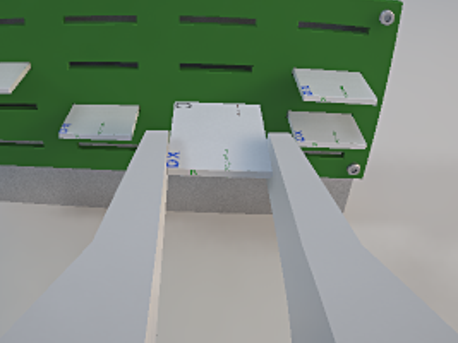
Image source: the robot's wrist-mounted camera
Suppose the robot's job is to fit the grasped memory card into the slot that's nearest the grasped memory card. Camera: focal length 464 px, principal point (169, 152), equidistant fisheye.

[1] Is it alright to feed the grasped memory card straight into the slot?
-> Yes. It's lined up and straight, so push it straight in.
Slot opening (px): (215, 68)
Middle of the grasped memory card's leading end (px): (217, 106)
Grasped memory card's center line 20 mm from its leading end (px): (218, 144)
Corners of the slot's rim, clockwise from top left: (178, 63), (252, 66), (252, 73), (178, 70)
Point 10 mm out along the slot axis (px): (216, 81)
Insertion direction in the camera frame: [0.07, -0.56, 0.83]
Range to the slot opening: 15.6 cm
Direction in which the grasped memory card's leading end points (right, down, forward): [0.07, -0.56, 0.83]
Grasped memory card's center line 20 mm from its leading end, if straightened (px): (218, 144)
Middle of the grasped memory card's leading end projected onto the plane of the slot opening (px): (215, 68)
